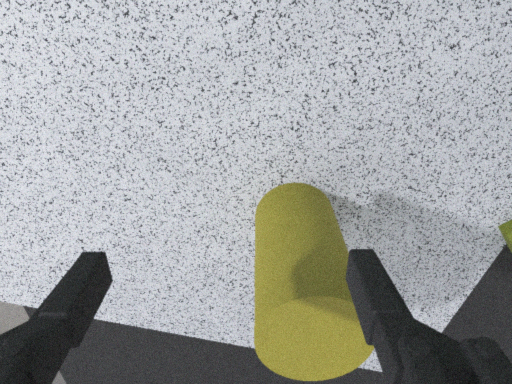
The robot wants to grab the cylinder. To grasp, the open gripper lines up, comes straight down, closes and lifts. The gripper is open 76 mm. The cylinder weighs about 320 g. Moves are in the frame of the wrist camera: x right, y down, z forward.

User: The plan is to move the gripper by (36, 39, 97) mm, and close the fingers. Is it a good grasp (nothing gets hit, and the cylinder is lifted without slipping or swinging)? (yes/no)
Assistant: yes

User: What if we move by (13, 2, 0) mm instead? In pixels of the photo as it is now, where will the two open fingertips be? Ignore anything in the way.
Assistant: (149, 273) and (386, 271)

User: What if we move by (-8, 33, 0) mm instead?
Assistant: (85, 367) and (322, 366)
